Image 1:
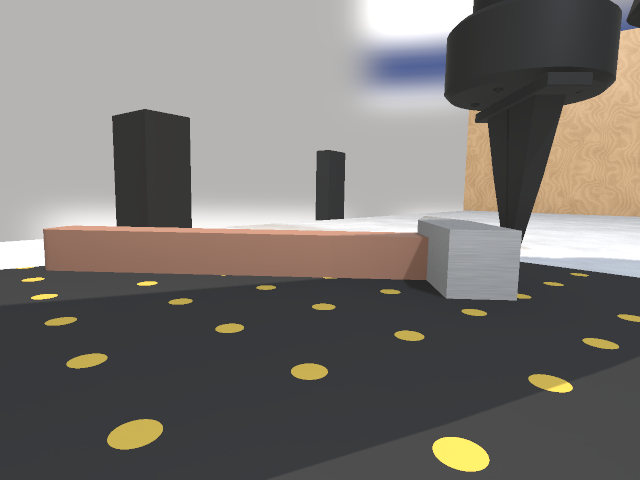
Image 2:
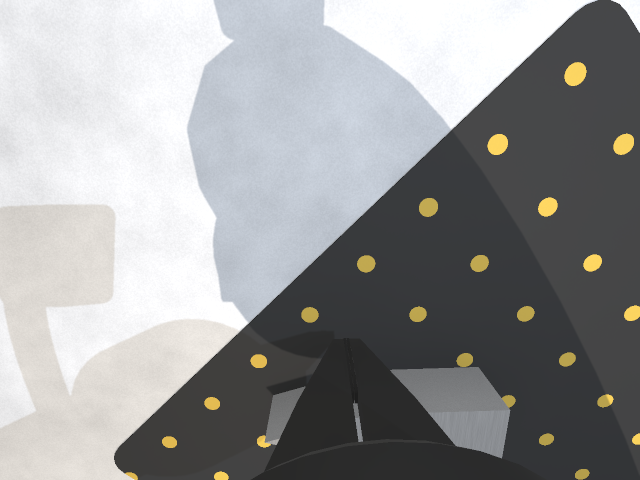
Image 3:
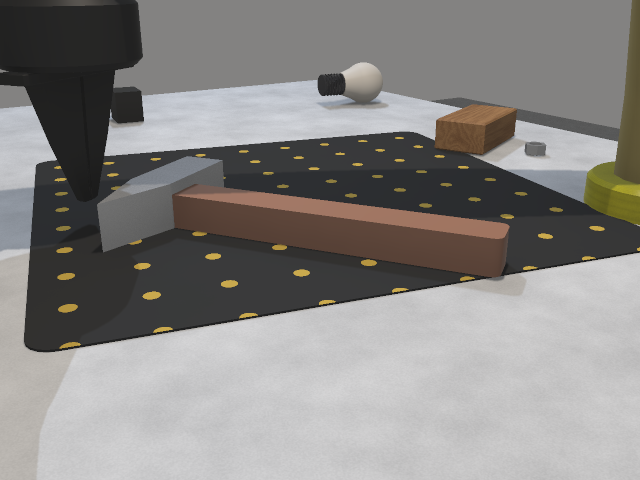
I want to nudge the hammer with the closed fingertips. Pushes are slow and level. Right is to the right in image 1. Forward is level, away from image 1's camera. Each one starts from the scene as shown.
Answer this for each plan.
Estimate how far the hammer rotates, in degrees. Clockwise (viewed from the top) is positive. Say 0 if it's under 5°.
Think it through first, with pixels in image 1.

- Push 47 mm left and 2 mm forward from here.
Center of mass: [428, 250]
Path: [511, 244] to [428, 243]
Looking along the push, its line passes 26 mm right of the center of mass.
Pushing on the right turns it counterclockwise.
Answer: -19

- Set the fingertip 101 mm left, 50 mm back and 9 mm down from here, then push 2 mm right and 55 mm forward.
Center of mass: [428, 250]
Path: [340, 274] to [339, 256]
Looking along the push, its line passes 45 mm left of the center of mass.
Pushing on the left turns it clockwise.
Answer: 40

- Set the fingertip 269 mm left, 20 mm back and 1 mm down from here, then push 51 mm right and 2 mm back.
Center of mass: [428, 250]
Path: [14, 243] to [109, 245]
Looking along the push, its line passes 4 mm right of the center of mass.
That leaves almost no lever to turn it.
Answer: 0

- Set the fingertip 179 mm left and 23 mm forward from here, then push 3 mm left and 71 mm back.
Center of mass: [428, 250]
Path: [210, 235] to [161, 251]
Looking along the push, its line passes 126 mm right of the center of mass.
Pushing on the right turns it counterclockwise.
Answer: -22

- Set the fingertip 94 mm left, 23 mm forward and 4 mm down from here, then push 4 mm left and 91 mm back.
Center of mass: [428, 250]
Path: [344, 243] to [349, 271]
Looking along the push, its line passes 42 mm right of the center of mass.
Pushing on the right turns it counterclockwise.
Answer: -55
